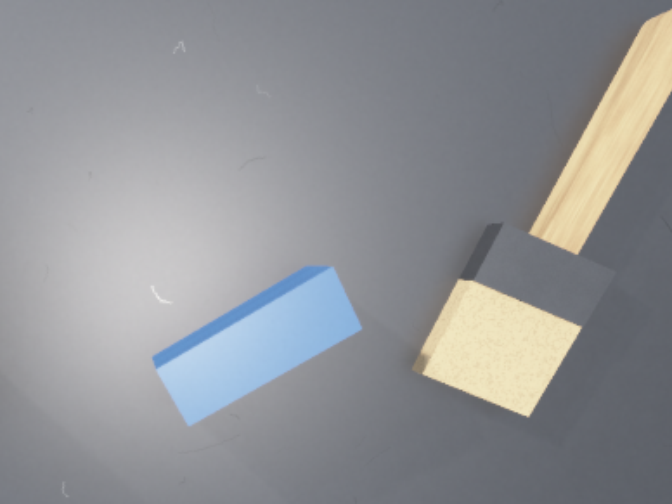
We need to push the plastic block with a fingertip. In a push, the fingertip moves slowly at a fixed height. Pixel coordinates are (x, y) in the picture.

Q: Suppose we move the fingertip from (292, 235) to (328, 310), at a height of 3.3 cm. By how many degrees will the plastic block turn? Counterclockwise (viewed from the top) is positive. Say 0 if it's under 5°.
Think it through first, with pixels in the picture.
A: In the picture, it goes mostly down.
The center of mass is at (249, 343). Projected to the push's height, it's at (255, 347).
The push's line passes right of the center of mass.
Pushing down, right of the center of mass, turns it clockwise.
Answer: -28
